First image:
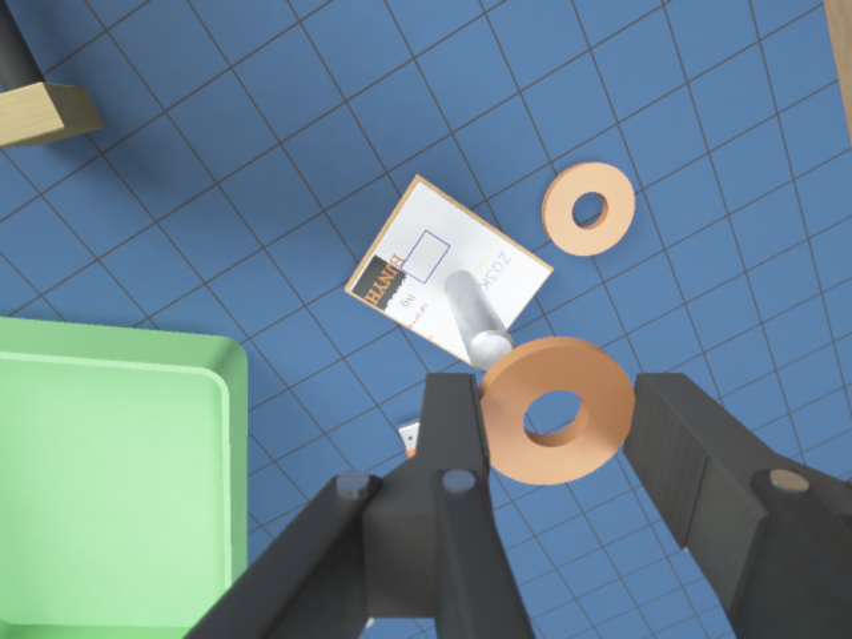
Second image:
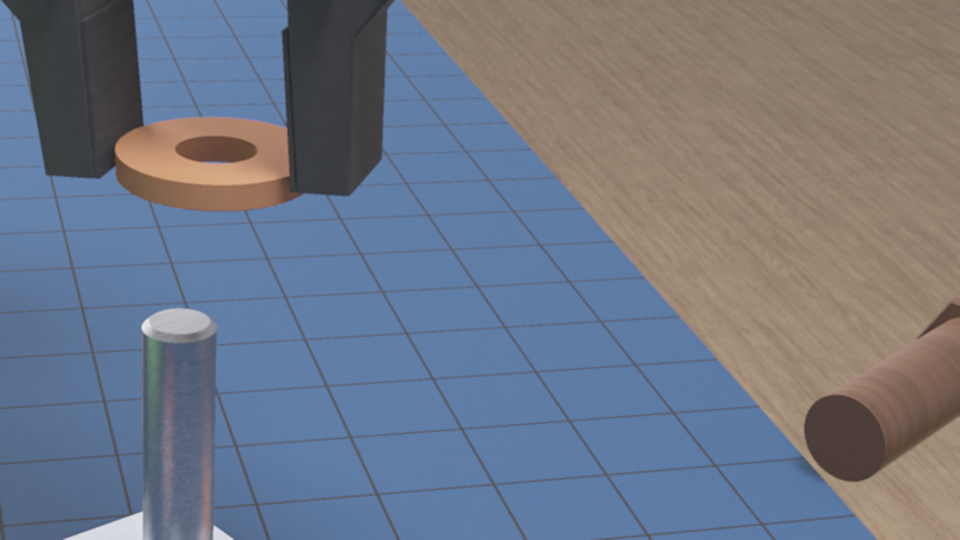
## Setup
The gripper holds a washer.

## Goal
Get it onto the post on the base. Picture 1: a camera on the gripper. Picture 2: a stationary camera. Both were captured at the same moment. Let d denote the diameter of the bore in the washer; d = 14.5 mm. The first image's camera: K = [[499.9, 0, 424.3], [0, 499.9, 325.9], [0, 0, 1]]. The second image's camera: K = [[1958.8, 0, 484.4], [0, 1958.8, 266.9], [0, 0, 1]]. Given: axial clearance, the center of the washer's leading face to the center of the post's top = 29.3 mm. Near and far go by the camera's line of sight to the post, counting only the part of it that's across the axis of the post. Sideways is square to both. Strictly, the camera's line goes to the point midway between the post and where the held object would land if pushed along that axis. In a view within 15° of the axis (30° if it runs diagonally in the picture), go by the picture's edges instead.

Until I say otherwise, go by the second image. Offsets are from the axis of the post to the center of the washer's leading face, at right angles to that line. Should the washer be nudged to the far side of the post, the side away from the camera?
Yes
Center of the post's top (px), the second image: (179, 321)
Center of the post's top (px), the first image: (493, 353)
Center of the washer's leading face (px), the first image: (548, 407)
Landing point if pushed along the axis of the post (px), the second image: (214, 325)
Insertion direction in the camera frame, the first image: [-0.08, -0.38, 0.92]
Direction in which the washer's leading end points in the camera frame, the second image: [-0.07, 0.92, 0.39]
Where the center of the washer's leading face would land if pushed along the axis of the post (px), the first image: (516, 351)
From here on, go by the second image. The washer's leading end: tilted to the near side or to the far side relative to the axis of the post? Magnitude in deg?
0.0°
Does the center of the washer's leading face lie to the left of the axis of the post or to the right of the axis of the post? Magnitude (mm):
Right, 6 mm
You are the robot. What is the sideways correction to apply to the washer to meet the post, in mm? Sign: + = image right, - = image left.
-6 mm
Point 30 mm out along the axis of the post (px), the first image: (520, 411)
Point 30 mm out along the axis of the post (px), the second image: (180, 167)
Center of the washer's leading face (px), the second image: (216, 175)
